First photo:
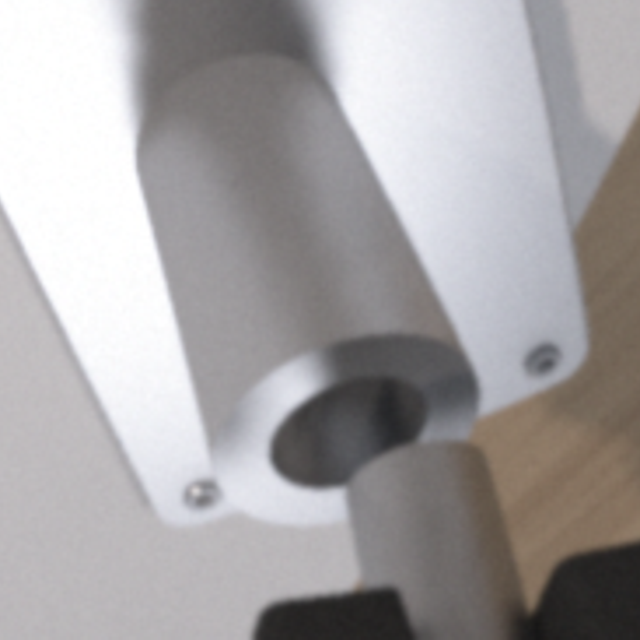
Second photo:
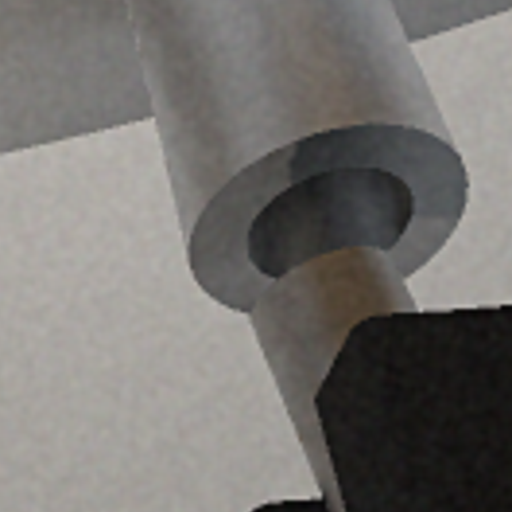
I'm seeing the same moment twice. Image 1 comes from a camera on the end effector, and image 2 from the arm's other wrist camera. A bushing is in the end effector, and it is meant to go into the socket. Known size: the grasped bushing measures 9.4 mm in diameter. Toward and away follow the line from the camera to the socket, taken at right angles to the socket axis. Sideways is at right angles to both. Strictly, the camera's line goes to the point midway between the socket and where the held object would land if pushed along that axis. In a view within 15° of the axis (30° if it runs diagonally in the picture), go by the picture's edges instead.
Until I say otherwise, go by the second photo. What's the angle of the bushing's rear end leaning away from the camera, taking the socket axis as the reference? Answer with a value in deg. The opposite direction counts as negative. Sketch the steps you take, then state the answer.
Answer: If it were straight, the bushing would be seen about 54° from end-on
It's seen about 60° from end-on
Its rear end leans 60 - 54 = 6° away from the camera, so its tip points towards the camera
So: +6
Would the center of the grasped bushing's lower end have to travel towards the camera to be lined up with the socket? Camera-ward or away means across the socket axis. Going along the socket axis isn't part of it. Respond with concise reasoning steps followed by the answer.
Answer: The second photo: tip at (323, 295), socket at (330, 227)
The first photo: tip at (416, 481), socket at (349, 435)
Let g be the gap along the axis, d the offset away from the second photo's camera, and s the offset to the right in the second photo
s ≈ -1.7 mm
In the second photo it looks 3.9 mm out along the axis: 0.78 g + 0.63 d + 0.01 s = 3.9
In the first photo it looks 3.0 mm across the axis (right is positive): -1.0 d + 0.08 s = 3.0
Solving: g = 7.6 mm, d = -3.1 mm
So: No
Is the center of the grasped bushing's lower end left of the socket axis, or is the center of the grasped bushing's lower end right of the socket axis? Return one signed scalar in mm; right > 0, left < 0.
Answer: -1.7
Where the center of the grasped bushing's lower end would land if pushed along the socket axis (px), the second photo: (296, 208)
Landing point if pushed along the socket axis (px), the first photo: (384, 401)
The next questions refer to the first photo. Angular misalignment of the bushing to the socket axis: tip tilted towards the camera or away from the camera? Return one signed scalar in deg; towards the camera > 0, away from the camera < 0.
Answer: +6
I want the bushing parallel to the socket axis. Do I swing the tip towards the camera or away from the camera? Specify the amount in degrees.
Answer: 6° away
